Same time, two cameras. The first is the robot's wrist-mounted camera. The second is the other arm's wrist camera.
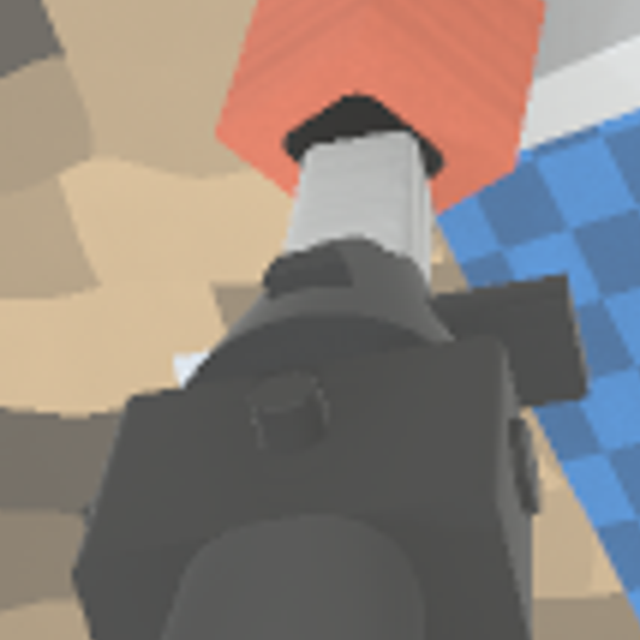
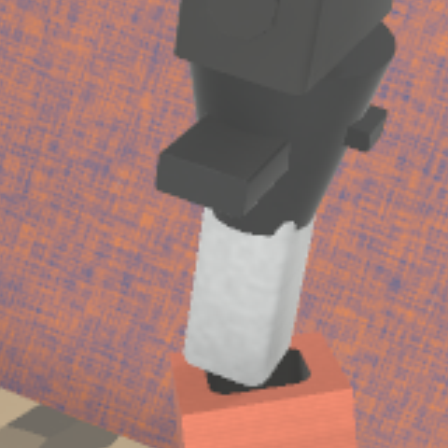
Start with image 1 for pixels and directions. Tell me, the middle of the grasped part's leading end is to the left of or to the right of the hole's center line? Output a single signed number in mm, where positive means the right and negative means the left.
+1.0
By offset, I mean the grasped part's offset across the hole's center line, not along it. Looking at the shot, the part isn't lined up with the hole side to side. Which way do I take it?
Left
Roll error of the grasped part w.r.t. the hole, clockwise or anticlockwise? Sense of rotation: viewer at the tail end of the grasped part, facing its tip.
clockwise
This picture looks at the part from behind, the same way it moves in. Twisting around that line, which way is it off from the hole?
Clockwise.
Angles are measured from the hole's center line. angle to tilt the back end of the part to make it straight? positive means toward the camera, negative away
-21°
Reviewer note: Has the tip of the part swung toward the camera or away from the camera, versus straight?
The tip has swung 21° away from the camera.
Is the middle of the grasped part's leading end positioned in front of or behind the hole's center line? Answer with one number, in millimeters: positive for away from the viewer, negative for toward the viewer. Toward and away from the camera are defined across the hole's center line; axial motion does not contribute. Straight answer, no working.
+1.2
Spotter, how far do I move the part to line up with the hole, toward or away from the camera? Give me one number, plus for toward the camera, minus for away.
+1.2 mm
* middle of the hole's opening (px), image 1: (363, 153)
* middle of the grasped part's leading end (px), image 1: (369, 188)
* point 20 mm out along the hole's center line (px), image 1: (303, 386)
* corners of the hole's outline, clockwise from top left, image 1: (270, 142), (360, 85), (456, 163), (365, 217)
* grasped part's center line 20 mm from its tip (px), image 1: (346, 338)
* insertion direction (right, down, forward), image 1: [0.14, -0.67, 0.73]
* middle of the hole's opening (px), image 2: (256, 369)
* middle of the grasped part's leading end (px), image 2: (237, 351)
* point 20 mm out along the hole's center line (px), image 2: (238, 151)
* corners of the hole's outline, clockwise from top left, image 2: (201, 359), (297, 345), (315, 381), (211, 397)
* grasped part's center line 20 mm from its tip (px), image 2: (270, 158)
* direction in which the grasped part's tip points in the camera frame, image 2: [-0.20, 0.87, 0.45]
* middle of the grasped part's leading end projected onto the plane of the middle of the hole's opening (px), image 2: (238, 370)
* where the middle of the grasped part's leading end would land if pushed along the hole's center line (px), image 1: (374, 169)
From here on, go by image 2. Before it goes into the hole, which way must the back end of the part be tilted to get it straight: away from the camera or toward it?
The back end must be tilted 18° away from the camera.
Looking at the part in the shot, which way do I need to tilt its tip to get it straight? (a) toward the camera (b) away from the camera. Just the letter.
a
